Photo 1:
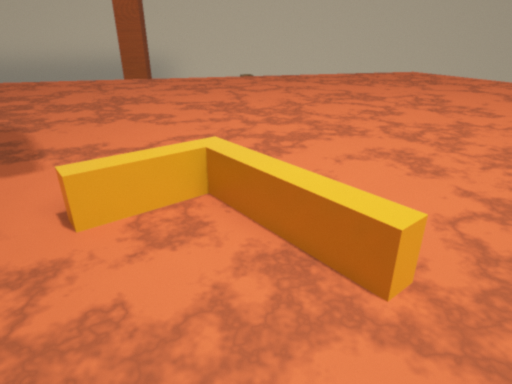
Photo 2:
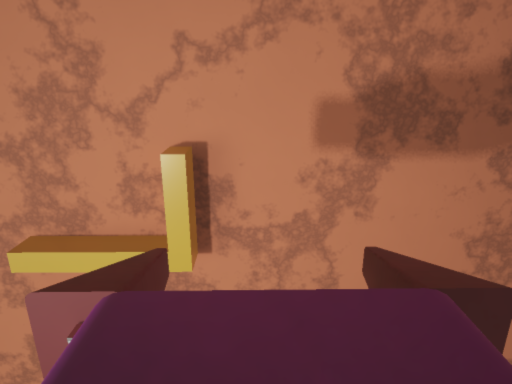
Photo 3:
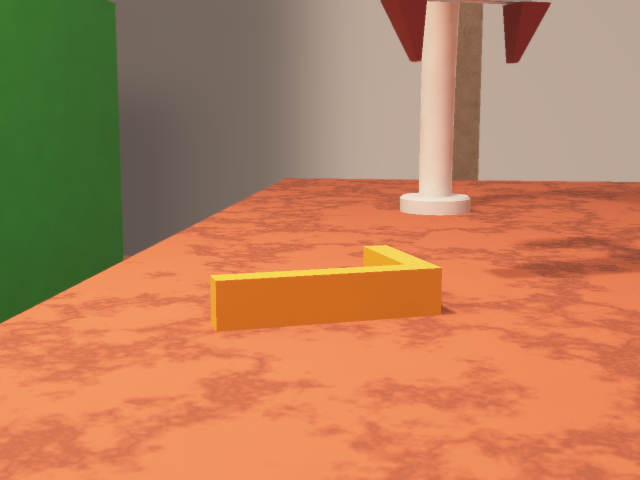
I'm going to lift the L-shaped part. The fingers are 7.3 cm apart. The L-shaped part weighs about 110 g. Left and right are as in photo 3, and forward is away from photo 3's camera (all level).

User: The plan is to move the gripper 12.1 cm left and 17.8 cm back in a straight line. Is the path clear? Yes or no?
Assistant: Yes
